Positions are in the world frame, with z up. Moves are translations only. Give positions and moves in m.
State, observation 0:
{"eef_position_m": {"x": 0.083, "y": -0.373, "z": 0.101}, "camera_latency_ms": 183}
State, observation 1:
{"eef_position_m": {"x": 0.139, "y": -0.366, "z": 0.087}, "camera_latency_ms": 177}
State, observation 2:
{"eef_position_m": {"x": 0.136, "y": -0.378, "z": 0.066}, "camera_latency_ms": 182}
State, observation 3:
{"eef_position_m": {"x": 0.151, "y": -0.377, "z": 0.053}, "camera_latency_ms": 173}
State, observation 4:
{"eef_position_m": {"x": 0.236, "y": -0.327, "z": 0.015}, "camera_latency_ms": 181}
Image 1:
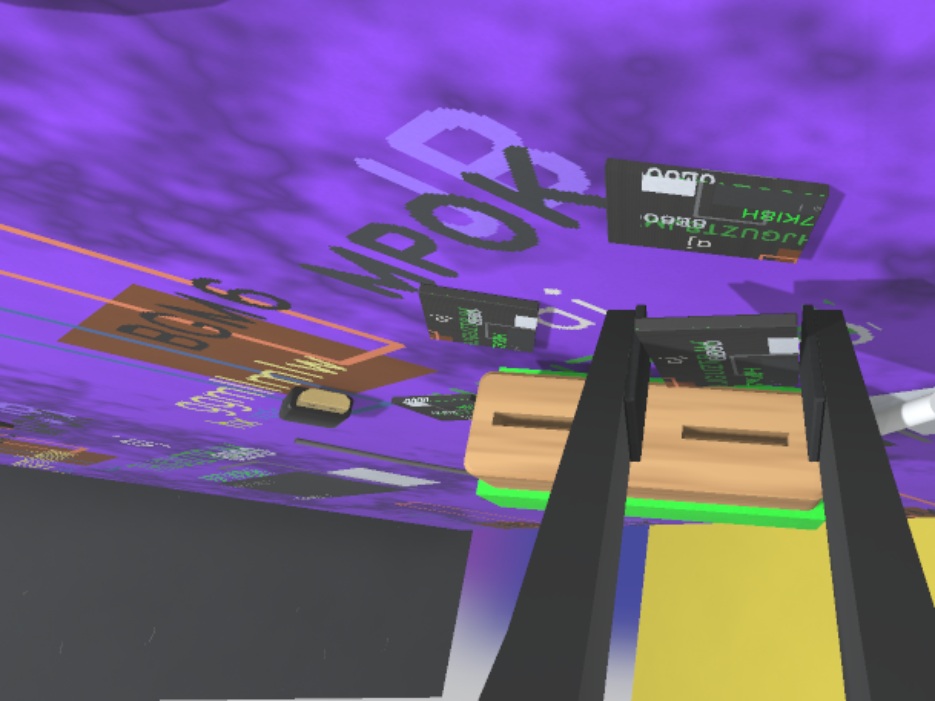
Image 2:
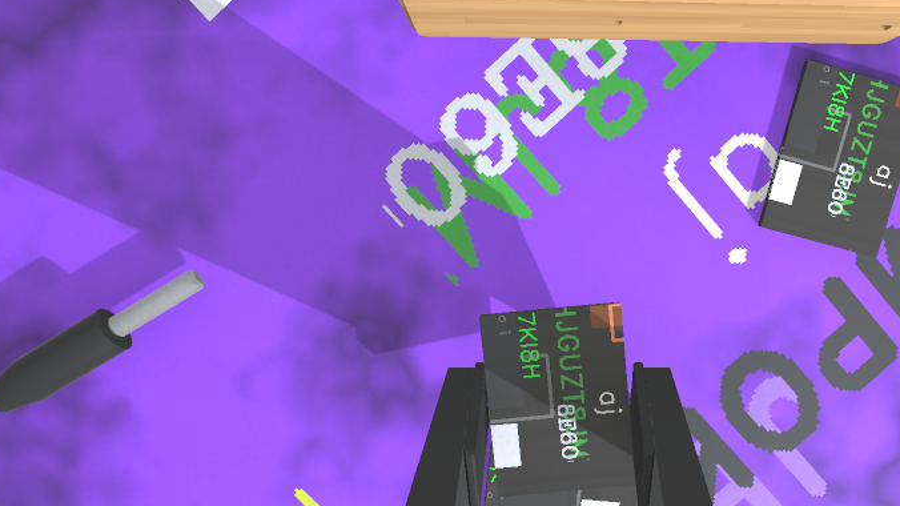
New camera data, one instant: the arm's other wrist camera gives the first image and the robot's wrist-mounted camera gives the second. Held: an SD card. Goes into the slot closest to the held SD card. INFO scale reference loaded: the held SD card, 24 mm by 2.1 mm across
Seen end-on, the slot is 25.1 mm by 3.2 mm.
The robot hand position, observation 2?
{"x": 0.136, "y": -0.378, "z": 0.066}
